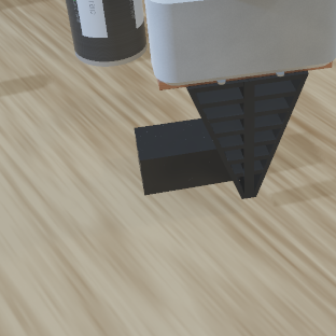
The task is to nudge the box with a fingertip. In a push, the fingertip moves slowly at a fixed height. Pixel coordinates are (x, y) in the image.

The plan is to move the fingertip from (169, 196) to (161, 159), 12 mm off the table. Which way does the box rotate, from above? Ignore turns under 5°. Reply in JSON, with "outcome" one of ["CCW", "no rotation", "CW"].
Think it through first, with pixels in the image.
In the image, it goes mostly up.
The center of mass is at (192, 153).
The push's line passes left of the center of mass.
Pushing up, left of the center of mass, turns it clockwise.
Answer: {"outcome": "CW"}
